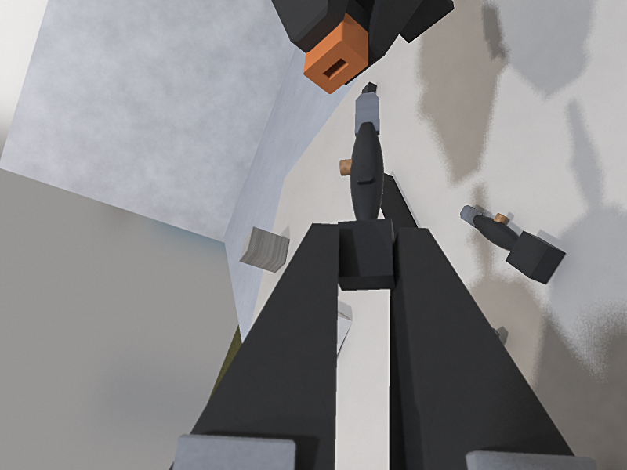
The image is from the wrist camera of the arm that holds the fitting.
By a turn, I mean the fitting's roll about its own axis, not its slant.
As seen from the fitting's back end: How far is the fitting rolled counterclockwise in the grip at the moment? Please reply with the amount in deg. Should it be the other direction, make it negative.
14
